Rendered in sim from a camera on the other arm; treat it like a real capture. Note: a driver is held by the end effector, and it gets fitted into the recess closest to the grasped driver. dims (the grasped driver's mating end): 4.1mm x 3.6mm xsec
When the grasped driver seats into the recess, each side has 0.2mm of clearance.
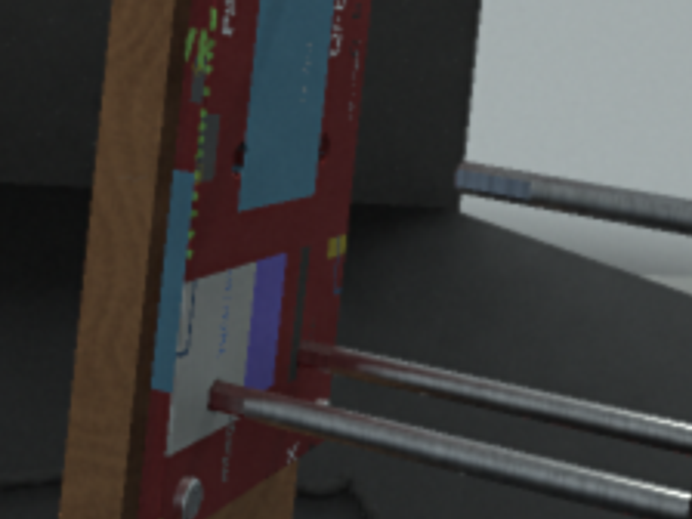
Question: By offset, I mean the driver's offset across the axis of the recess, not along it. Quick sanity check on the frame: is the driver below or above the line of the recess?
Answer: Above

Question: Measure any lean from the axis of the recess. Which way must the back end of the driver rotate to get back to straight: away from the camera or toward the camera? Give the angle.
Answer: Away from the camera, 9°

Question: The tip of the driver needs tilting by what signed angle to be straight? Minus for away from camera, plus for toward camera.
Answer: +9°

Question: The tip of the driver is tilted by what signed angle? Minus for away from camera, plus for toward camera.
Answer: -9°
